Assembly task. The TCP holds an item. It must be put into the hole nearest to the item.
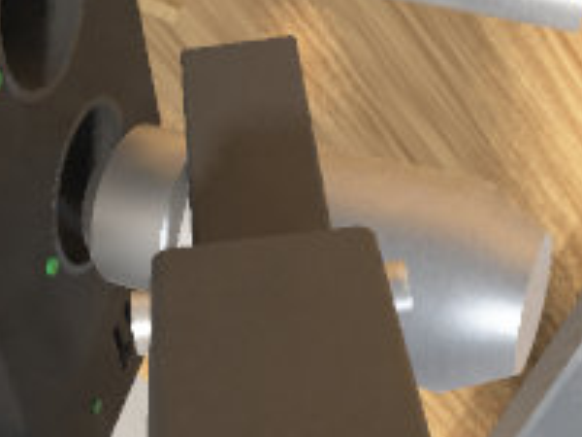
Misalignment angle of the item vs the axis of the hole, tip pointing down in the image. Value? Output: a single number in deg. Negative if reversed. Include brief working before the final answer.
Tip at (110, 197)
30 mm back along its center line: (358, 260)
If it were straight, that would be at (367, 243)
The difference has a component of 17.8 px down in the image
At about 9.42 px/mm, that's 17.8 / 9.42 = 1.9 mm
Its tail end leans asin(1.9 / 30) = 4° that way, so its tip points up in the image
So: -4
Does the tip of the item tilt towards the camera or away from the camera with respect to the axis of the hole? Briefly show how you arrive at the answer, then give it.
If it were straight, the item would be seen about 69° from end-on
It's seen about 64° from end-on
Its tail end leans 69 - 64 = 5° towards the camera, so its tip points away from the camera
So: Away
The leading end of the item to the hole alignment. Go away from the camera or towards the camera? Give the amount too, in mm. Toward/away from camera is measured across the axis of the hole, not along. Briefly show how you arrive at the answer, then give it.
Tip at (110, 197), hole at (91, 184)
Gap along the axis ≈ 3.0 mm
Pushed straight in, it lands at (87, 193)
Its miss has a component of 2.9 px towards the camera
Scale that way ≈ 3.21 px/mm
Offset = 2.9 / 3.21 = 0.9 mm
So: 0.9 mm away
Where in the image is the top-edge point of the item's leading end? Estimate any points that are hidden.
(123, 143)
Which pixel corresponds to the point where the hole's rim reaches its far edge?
(119, 190)
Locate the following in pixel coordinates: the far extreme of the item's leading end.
(134, 202)
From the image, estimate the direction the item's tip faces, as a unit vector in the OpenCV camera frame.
[-0.88, -0.20, 0.42]
